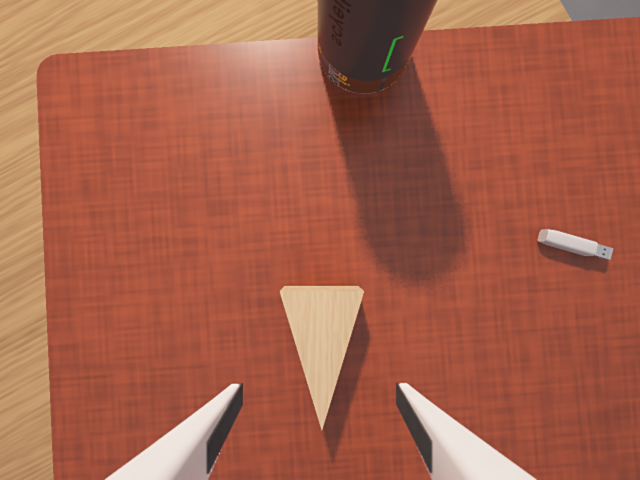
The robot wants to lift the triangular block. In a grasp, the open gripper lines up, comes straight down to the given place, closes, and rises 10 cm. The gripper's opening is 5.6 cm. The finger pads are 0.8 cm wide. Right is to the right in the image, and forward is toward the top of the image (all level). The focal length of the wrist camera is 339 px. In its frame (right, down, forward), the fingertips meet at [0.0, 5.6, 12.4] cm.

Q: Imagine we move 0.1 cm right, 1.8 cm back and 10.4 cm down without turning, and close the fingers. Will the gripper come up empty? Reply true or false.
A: false

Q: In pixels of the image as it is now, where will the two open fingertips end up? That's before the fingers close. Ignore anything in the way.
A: [278, 355] and [362, 355]
